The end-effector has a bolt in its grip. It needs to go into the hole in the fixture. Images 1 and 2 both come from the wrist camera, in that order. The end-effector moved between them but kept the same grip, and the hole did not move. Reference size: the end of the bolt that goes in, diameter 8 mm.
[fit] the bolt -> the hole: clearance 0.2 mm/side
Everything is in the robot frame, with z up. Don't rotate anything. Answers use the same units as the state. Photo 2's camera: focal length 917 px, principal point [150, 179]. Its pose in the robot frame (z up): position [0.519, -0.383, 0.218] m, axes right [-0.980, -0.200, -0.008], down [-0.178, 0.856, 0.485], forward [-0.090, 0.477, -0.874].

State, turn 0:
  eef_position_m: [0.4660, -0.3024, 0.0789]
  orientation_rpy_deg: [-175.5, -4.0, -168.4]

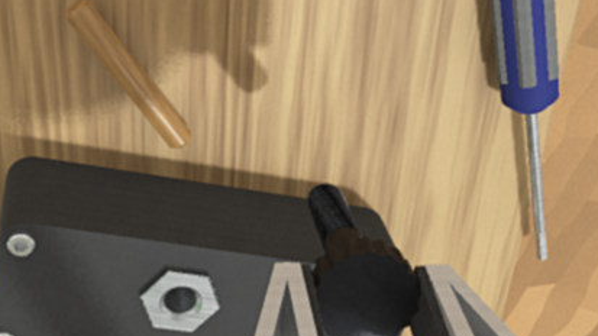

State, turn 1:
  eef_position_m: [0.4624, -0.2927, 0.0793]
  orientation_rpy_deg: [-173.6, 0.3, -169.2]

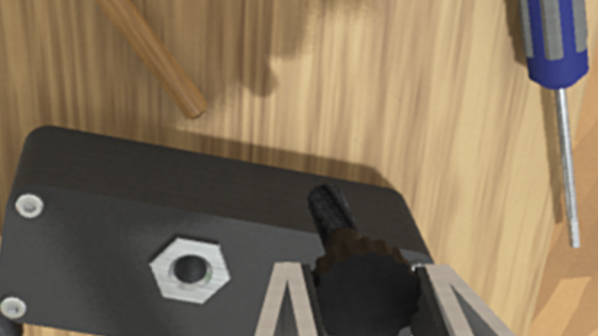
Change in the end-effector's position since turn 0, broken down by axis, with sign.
[-0.0036, 0.0097, 0.0004]
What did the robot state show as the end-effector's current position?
[0.4624, -0.2927, 0.0793]
